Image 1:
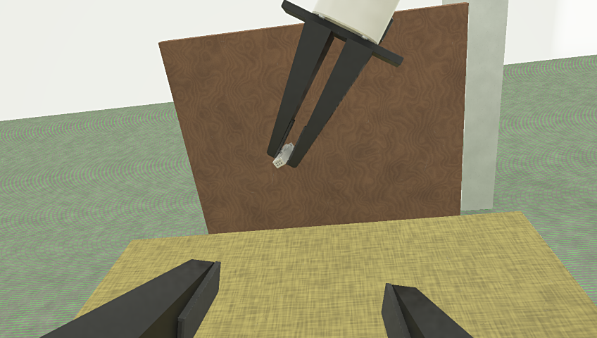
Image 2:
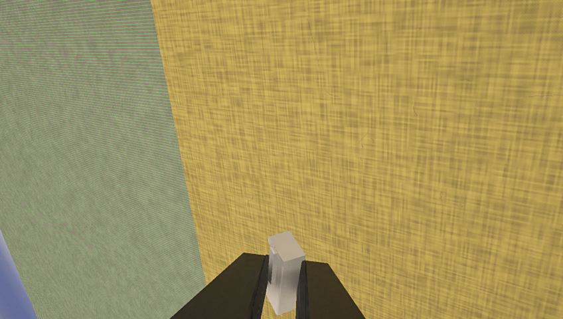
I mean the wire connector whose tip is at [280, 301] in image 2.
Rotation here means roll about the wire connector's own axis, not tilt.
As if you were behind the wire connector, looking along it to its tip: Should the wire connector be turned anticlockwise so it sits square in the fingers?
no
